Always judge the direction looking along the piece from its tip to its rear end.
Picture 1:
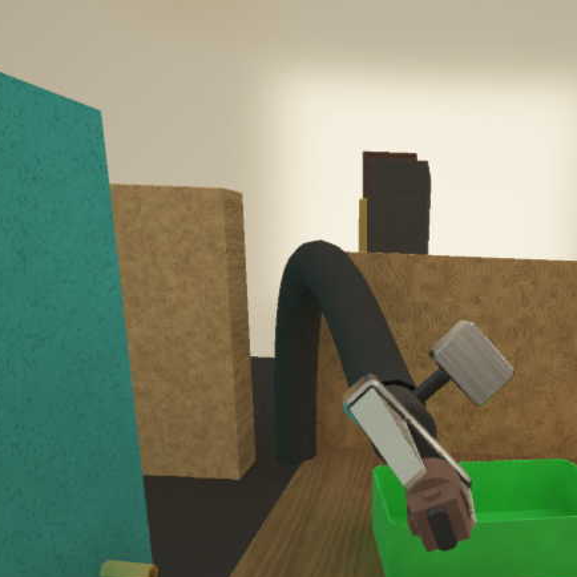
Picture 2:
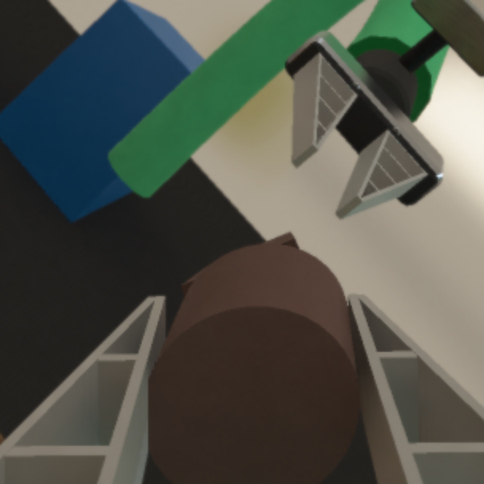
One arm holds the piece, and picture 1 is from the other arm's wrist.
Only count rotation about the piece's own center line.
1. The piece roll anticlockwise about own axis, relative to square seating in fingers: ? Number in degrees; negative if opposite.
-23
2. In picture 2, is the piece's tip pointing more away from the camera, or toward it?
away
